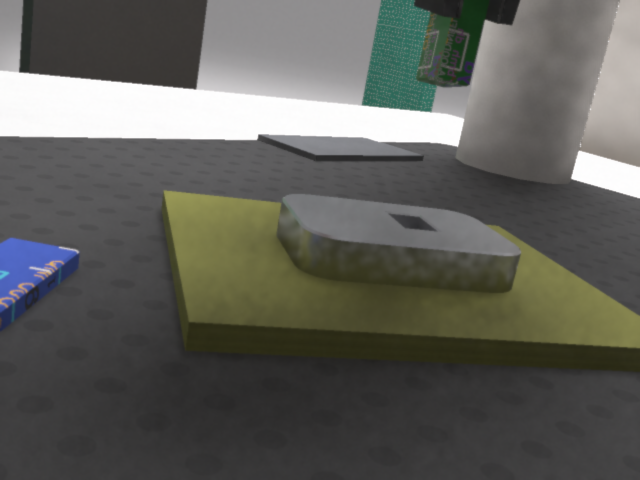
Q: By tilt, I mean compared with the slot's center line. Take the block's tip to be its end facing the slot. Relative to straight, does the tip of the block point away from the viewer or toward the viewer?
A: toward
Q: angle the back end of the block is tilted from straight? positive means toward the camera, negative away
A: -10°
